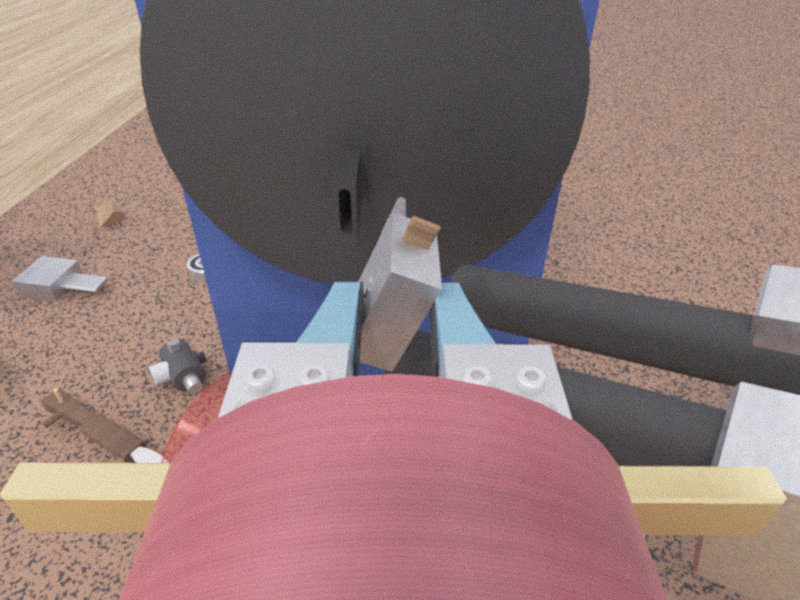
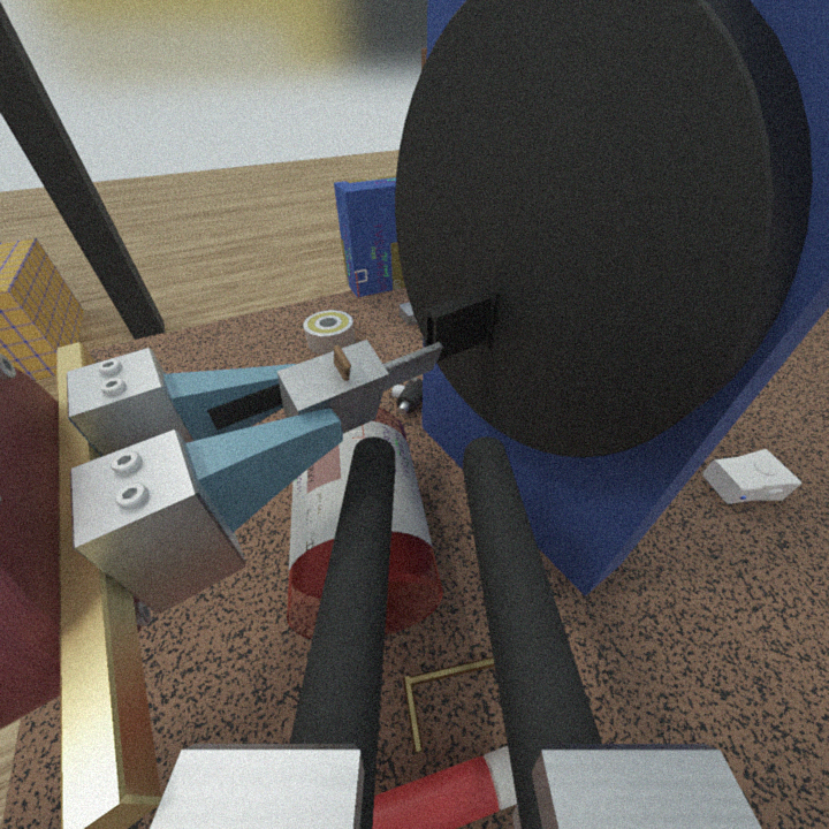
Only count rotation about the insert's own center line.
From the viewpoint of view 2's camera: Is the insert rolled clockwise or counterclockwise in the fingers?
Clockwise

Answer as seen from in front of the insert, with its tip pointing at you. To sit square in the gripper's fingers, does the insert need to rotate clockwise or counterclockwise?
Clockwise

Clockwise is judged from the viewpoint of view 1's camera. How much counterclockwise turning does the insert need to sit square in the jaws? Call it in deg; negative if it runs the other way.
22.9

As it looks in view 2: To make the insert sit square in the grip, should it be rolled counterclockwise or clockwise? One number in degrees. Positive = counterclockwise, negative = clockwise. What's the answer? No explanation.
22.9
